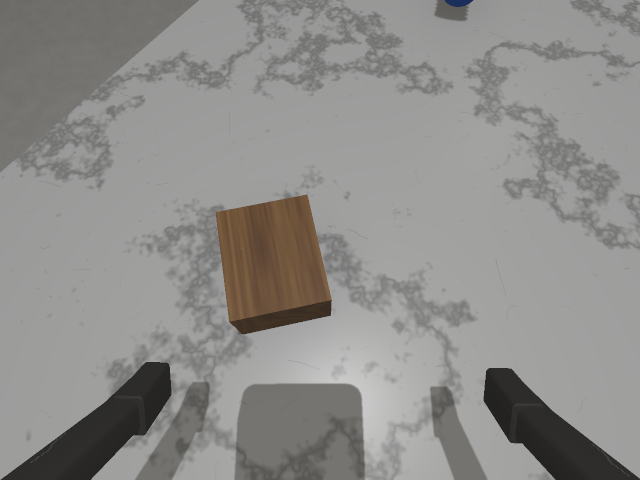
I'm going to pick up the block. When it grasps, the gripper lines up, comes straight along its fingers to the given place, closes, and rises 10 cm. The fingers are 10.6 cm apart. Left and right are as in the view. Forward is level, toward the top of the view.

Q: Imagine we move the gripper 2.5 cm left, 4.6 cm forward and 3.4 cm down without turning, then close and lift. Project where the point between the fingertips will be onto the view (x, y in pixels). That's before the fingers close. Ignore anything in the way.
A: [271, 281]

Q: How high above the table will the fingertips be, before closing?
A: 4.0 cm

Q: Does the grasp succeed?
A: No.
